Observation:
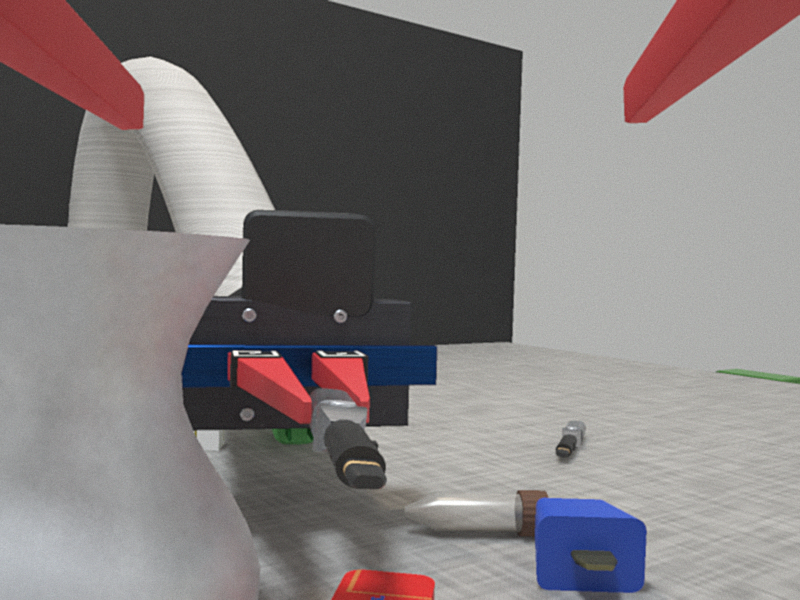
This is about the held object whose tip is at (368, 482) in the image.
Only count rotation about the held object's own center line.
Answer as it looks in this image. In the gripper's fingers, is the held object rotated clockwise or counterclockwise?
Clockwise
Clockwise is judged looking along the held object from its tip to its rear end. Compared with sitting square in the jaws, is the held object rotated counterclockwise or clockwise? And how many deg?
Clockwise, 5.6°
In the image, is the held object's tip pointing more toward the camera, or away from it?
Toward
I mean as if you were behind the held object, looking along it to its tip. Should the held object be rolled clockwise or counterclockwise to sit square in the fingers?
Clockwise
